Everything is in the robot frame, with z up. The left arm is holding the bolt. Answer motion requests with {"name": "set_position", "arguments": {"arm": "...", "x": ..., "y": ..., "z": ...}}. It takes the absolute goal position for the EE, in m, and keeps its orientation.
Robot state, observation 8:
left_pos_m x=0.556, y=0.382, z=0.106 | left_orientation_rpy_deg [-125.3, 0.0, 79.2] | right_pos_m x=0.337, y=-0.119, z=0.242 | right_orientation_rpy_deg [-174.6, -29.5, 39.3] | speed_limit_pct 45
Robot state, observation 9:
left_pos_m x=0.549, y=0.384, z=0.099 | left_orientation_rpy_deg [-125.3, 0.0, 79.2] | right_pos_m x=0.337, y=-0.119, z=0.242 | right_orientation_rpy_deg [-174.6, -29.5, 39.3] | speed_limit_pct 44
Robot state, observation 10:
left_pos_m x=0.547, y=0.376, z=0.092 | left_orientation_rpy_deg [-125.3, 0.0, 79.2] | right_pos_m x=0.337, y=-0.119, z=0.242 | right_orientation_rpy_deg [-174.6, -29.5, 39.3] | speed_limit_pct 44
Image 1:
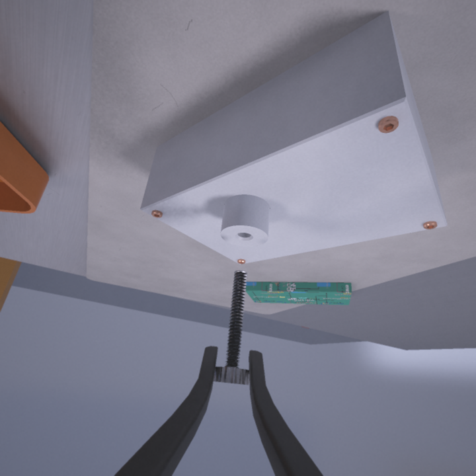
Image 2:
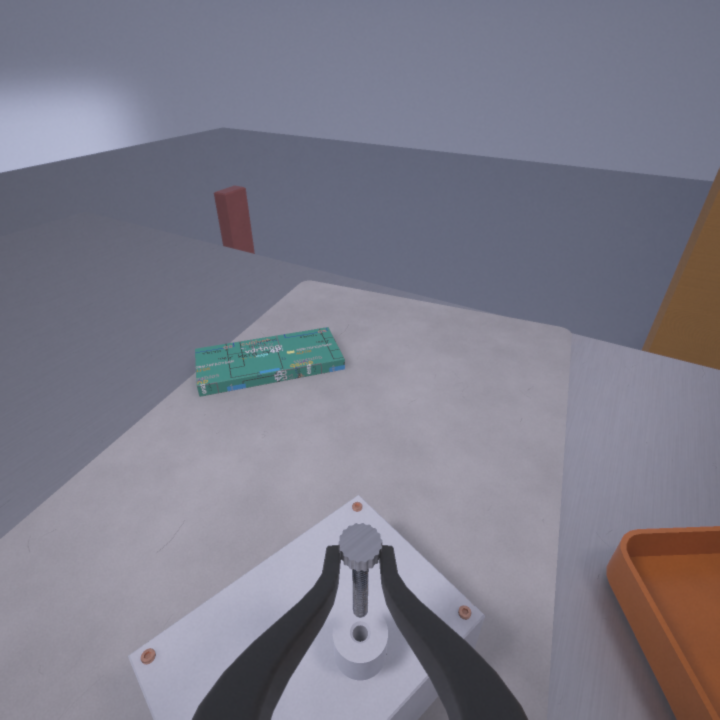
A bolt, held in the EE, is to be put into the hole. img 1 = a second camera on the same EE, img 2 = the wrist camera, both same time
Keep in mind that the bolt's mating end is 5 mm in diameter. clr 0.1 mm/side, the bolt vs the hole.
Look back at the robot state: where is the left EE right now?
x=0.547, y=0.376, z=0.092
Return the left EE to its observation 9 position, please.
{"name": "set_position", "arguments": {"arm": "left", "x": 0.549, "y": 0.384, "z": 0.099}}
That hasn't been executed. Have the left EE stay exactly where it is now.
{"name": "set_position", "arguments": {"arm": "left", "x": 0.547, "y": 0.376, "z": 0.092}}
